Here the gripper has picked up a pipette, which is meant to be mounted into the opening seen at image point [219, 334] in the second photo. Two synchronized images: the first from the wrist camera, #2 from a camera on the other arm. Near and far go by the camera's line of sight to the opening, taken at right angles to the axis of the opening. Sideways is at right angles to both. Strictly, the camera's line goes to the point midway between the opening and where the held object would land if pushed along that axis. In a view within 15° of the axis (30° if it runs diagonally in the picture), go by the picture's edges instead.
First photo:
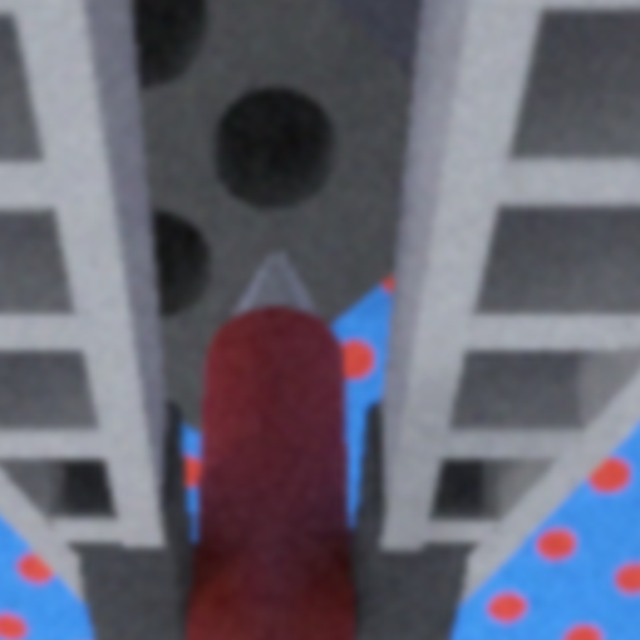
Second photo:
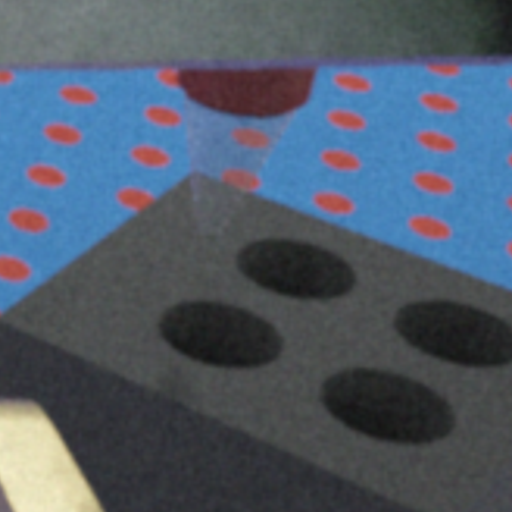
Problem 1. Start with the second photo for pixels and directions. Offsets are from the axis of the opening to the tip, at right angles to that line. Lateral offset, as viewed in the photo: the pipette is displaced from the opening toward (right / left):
Left

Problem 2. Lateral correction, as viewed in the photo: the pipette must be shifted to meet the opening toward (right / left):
Right

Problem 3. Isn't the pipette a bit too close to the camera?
No

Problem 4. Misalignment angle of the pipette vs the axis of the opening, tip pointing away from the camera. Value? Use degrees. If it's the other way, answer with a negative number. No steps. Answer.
-3

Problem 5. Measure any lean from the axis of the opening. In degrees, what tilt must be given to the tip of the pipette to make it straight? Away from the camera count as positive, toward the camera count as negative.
+3°
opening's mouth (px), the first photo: [273, 150]
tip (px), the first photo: [276, 263]
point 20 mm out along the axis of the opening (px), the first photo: [272, 248]
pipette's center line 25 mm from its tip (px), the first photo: [274, 416]
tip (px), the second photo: [208, 231]
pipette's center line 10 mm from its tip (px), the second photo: [227, 149]
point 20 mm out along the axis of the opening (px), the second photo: [264, 174]
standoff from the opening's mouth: 8 mm
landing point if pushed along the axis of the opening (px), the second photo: [191, 292]
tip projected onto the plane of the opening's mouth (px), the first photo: [277, 224]
